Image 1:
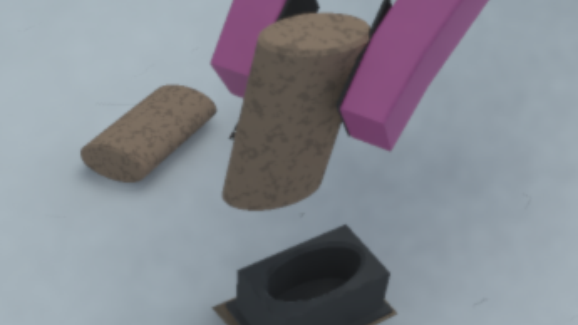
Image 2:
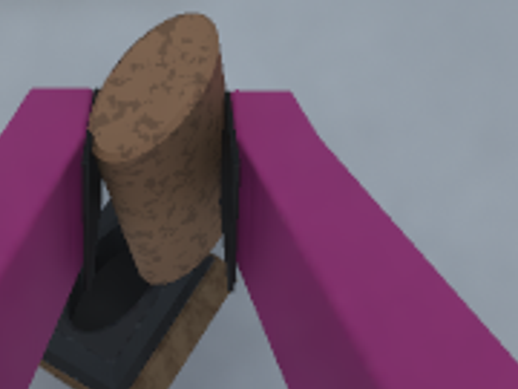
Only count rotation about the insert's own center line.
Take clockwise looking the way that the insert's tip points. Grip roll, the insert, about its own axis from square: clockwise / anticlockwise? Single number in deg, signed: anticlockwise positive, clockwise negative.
-32

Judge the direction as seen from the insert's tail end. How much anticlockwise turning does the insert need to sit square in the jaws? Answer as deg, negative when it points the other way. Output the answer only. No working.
32
